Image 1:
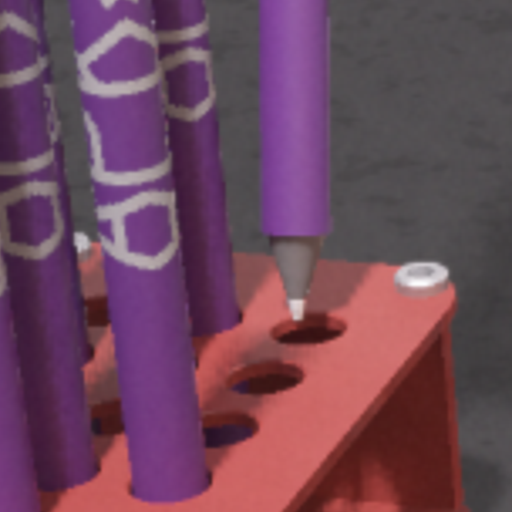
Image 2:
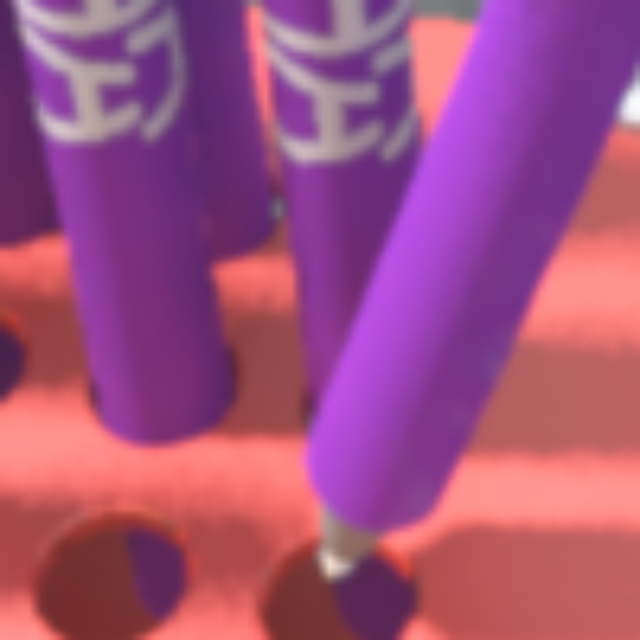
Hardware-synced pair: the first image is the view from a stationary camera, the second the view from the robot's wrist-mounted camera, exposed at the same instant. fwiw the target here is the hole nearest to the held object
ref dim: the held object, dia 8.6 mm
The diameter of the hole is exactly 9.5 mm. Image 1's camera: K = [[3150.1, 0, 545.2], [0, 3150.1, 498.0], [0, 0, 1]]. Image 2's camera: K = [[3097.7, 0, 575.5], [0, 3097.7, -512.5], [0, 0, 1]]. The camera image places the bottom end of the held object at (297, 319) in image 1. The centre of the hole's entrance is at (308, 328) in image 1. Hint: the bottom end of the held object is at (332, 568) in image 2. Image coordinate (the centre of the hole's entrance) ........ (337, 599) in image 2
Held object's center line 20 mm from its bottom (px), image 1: (295, 158)
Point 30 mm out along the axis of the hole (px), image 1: (286, 101)
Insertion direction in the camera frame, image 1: [0.05, 0.88, 0.47]
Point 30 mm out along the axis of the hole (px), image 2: (297, 290)
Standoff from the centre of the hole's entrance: 1 mm
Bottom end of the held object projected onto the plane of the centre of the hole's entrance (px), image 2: (334, 580)
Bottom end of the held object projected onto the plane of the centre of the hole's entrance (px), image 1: (298, 329)
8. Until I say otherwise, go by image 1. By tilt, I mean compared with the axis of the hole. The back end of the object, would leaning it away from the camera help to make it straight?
No
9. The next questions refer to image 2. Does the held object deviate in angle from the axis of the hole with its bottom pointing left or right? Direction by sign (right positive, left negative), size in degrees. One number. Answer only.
-18
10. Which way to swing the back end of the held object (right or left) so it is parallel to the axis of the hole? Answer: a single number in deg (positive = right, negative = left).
-18
